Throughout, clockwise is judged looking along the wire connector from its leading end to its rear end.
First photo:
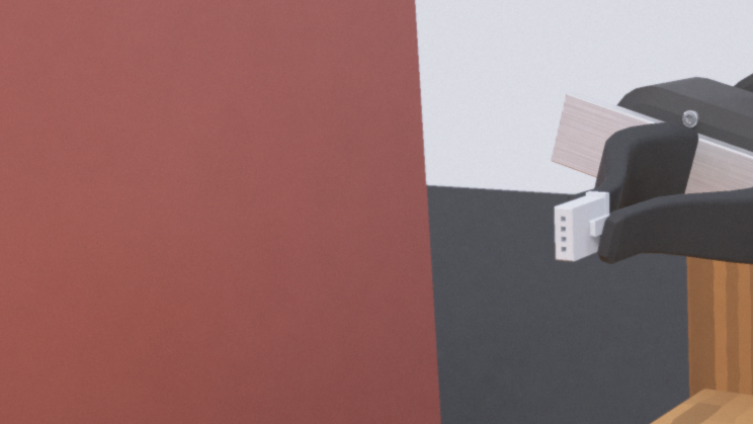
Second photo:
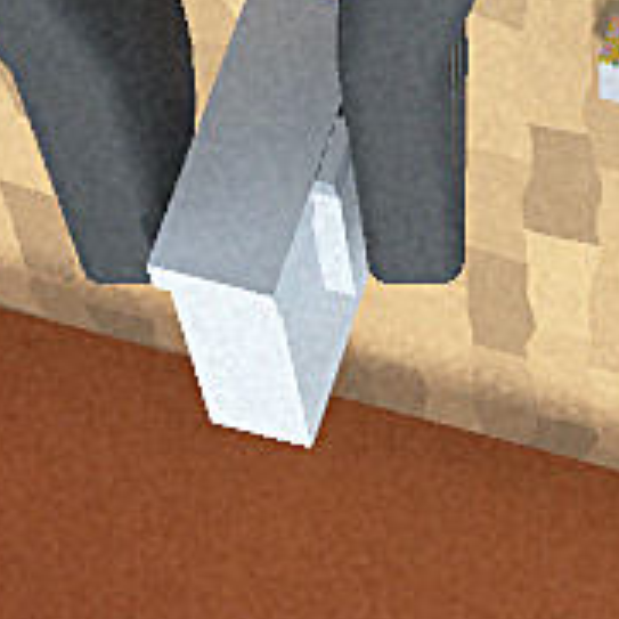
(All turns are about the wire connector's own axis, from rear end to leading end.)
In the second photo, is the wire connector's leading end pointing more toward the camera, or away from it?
Away

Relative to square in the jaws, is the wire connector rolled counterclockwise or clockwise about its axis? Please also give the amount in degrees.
15 degrees counterclockwise

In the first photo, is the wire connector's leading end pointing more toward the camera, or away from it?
Toward
